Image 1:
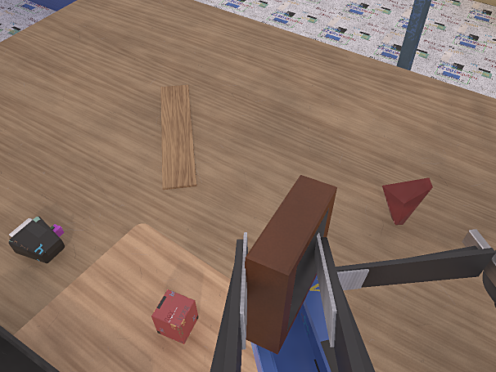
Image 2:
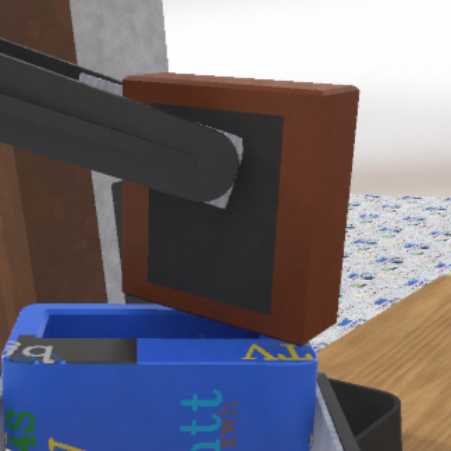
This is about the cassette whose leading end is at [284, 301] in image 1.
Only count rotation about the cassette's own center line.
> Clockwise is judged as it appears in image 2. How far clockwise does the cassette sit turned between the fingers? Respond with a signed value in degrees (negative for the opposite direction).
26.7

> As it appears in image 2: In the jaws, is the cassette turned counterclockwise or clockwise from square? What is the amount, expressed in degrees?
Clockwise, 26.7°

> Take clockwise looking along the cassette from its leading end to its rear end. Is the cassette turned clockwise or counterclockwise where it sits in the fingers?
Counterclockwise
